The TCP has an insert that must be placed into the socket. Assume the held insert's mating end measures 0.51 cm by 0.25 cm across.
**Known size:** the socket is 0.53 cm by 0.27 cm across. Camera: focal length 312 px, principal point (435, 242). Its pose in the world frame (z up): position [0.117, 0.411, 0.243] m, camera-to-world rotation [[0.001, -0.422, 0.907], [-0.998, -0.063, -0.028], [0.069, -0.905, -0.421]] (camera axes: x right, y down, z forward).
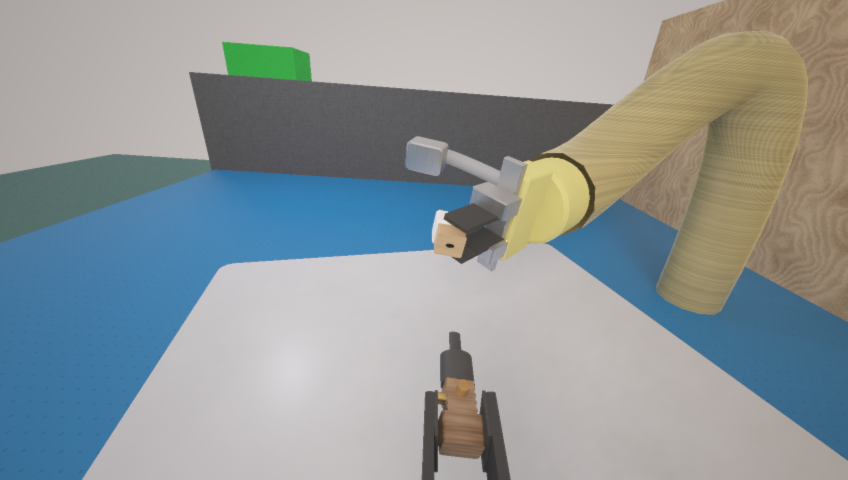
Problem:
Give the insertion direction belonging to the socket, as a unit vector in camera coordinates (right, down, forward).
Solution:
[0.01, -0.50, 0.86]
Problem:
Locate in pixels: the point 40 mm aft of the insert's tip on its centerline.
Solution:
(460, 426)
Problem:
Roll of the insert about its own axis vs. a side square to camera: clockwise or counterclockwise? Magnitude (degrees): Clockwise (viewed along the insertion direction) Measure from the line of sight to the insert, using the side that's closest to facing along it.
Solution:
Can't tell exactly from this view: probably between 24° clockwise and 9° counterclockwise. A closer look or another angle would help.
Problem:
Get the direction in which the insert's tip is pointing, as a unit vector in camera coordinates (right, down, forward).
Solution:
[0.01, -0.50, 0.86]
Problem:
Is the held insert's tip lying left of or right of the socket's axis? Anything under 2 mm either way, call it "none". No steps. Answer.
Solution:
none
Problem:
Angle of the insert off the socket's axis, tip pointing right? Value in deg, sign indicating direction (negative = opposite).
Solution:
0
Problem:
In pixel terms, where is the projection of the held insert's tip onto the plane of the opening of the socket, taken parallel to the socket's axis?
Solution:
(449, 249)
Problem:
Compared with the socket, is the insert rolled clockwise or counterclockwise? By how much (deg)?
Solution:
Unclear from this view: somewhere between 20° clockwise and 14° counterclockwise. A closer look or another angle would help.
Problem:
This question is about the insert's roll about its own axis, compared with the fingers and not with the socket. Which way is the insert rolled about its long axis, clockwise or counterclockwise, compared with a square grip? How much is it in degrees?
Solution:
Hard to tell from this view: probably between 29° clockwise and 4° counterclockwise. A closer look or another angle would help.
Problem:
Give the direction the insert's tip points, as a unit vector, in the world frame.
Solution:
[1.00, 0.00, 0.09]
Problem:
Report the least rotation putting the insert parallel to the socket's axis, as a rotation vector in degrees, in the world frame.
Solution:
[0, 0, 0]
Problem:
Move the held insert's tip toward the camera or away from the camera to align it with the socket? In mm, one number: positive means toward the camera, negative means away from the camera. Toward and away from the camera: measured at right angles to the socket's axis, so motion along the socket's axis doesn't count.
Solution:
2.8
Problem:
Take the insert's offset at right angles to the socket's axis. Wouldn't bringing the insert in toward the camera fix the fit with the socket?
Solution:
Yes
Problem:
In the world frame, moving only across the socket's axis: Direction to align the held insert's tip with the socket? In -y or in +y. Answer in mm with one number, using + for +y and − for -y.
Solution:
-0.1
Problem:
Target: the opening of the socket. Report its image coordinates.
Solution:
(449, 245)
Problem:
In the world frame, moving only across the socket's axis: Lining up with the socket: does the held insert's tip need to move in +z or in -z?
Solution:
+z
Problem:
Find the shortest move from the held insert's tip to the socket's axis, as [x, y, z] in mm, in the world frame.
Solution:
[-0.3, -0.1, 2.8]
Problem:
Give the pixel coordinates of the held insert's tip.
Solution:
(454, 333)
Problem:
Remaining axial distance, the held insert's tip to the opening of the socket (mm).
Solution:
70.0 mm
